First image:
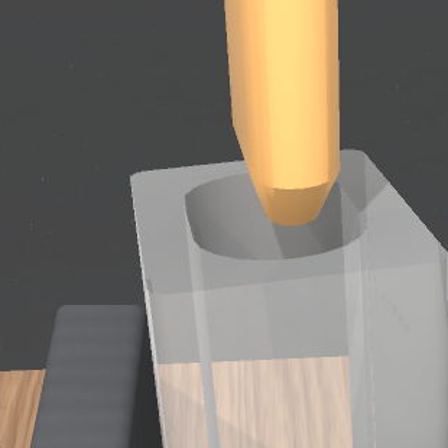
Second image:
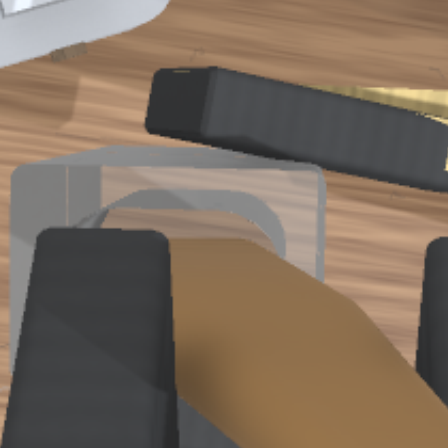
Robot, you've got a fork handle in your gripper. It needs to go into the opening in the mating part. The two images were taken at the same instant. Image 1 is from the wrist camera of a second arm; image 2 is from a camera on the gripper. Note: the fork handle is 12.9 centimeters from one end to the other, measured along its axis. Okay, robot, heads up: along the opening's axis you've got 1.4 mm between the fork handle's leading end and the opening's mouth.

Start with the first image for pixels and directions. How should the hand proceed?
Tilt the fork handle's tail end 9 degrees away from the camera, pivoting on its leading end. Then guide it straight in.
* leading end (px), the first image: (286, 197)
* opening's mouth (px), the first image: (270, 210)
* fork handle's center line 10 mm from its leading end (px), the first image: (280, 56)
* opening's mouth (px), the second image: (167, 277)
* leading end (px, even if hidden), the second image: (184, 268)
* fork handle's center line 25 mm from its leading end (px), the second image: (219, 302)
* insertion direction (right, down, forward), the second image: [-0.03, -0.11, 0.99]
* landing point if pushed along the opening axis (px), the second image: (186, 267)
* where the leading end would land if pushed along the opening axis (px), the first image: (287, 216)
